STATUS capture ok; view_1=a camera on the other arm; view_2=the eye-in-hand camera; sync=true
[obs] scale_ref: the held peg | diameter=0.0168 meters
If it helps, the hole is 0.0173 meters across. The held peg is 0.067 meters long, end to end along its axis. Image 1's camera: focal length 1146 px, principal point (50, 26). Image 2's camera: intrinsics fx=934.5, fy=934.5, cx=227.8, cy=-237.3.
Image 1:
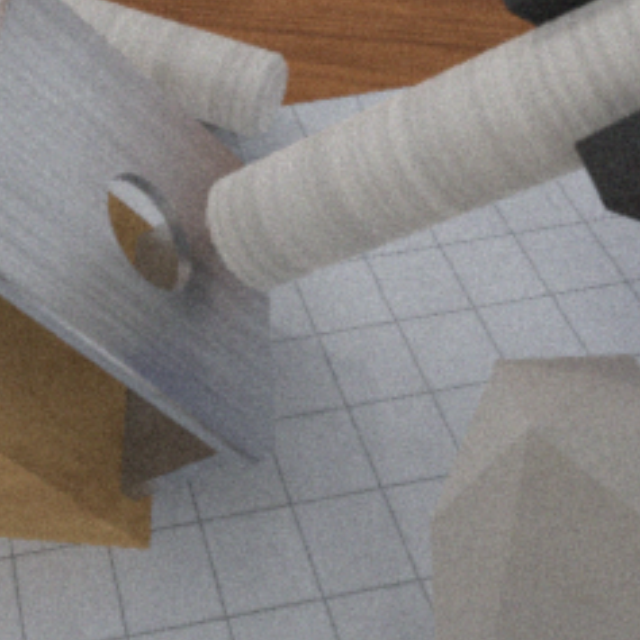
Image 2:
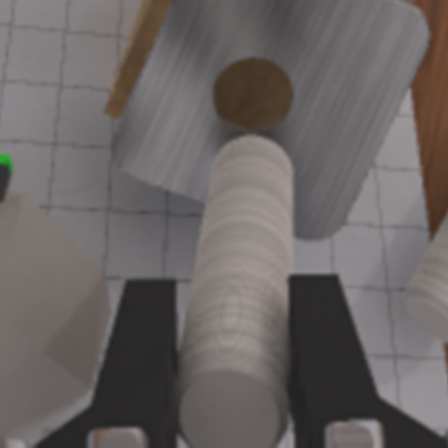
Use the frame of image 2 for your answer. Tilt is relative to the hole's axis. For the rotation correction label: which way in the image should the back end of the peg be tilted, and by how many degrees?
Right, 5°

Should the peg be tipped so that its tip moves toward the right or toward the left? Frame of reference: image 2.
Its tip should move toward the left.

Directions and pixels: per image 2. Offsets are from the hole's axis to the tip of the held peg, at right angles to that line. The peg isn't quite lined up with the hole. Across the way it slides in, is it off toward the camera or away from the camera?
away

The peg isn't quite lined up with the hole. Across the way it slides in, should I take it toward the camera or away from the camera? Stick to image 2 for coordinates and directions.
toward

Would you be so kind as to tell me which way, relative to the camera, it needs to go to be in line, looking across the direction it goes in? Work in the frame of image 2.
Toward the camera

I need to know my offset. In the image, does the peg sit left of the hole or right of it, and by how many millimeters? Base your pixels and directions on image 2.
Left of it, 1.2 mm

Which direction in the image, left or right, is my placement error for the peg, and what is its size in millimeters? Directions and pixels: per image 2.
Left, 1.2 mm

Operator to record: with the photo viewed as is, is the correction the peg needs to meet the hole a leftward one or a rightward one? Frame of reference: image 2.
Rightward

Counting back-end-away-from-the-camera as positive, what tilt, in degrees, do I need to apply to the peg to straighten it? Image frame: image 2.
5 degrees
